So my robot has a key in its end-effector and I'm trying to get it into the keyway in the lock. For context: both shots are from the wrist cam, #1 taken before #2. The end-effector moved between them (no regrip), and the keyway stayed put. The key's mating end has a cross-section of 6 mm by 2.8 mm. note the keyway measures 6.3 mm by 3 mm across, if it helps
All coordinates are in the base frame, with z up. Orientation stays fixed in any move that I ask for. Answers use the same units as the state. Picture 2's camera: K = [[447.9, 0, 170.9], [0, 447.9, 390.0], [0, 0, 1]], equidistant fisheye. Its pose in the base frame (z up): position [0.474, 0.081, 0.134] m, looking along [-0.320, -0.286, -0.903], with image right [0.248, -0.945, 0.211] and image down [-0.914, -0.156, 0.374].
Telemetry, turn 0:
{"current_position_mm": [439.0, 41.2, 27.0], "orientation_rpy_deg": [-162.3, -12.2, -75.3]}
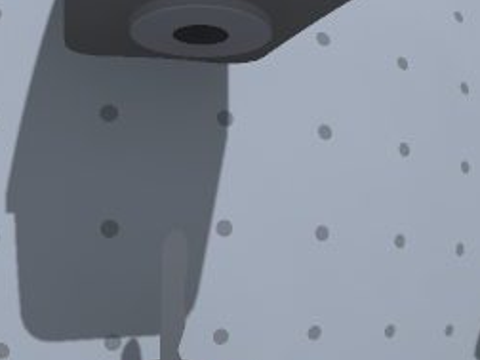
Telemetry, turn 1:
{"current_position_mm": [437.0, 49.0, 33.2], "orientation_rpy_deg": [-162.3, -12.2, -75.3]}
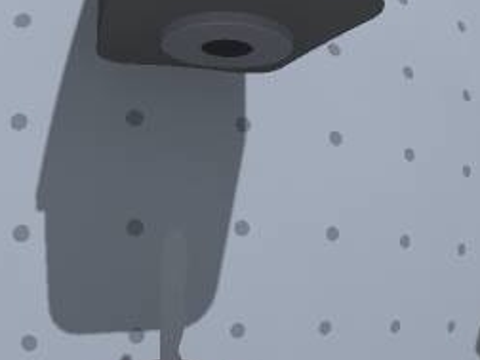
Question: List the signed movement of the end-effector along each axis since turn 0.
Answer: [-2.0, 7.8, 6.2]

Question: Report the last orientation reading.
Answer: [-162.3, -12.2, -75.3]

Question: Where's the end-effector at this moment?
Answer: [437.0, 49.0, 33.2]

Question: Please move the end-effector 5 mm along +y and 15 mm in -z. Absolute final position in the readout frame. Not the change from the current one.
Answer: [437.0, 54.0, 18.2]
